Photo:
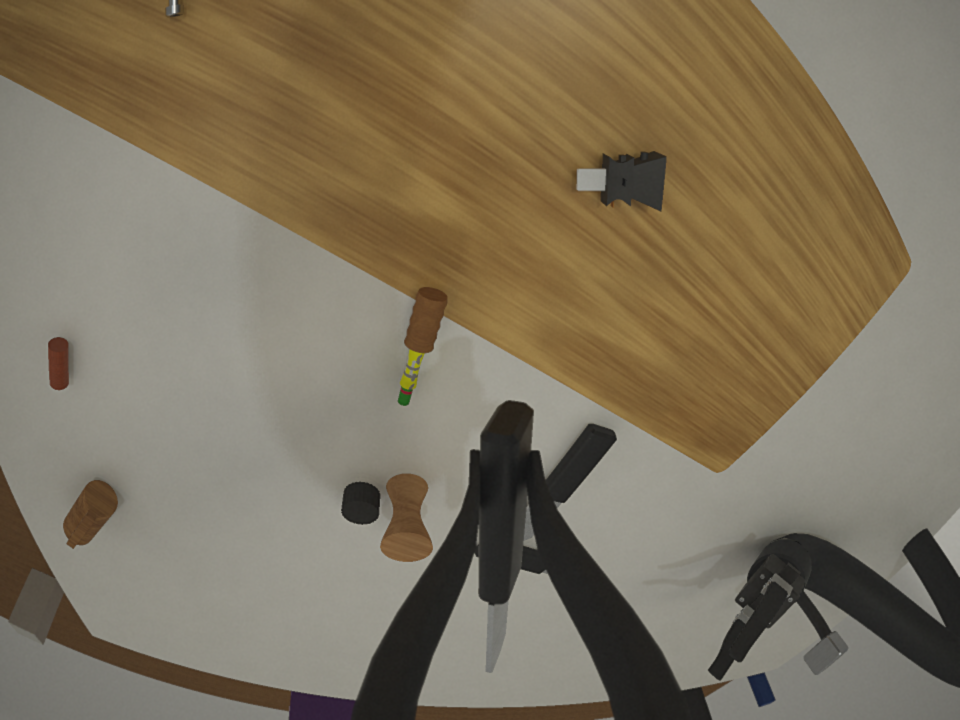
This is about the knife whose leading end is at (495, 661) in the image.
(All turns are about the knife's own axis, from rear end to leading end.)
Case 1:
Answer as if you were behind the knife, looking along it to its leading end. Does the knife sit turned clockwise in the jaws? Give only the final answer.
Yes
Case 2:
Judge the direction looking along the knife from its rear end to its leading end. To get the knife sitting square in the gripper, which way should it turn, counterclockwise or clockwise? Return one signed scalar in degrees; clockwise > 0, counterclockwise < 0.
-18.4
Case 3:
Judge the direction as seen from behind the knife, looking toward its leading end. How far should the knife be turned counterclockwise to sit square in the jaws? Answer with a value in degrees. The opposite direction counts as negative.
+18.4
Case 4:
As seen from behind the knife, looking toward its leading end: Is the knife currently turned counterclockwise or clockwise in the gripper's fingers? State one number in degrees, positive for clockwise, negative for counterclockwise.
+18.4
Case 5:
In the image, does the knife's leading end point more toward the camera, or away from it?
Away
